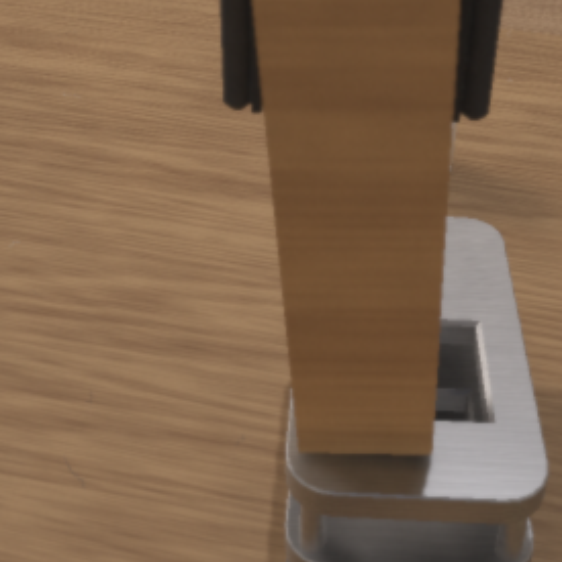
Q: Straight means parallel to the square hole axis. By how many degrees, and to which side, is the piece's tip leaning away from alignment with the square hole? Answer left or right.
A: 2 degrees, right
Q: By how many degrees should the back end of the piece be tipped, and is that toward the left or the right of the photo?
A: 2°, toward the right.
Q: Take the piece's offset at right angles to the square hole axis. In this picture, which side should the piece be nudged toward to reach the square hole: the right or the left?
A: It should be nudged toward the right.
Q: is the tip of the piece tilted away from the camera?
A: yes
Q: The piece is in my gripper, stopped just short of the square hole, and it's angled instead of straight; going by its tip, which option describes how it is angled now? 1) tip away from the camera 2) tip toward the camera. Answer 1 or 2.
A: 1
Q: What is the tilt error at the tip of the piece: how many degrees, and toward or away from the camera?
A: 10° away from the camera
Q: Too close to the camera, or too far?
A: Too close.
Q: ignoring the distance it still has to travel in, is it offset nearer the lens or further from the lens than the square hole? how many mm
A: nearer the lens, 13.3 mm
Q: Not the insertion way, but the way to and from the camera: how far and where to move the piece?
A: 13.3 mm farther from the camera
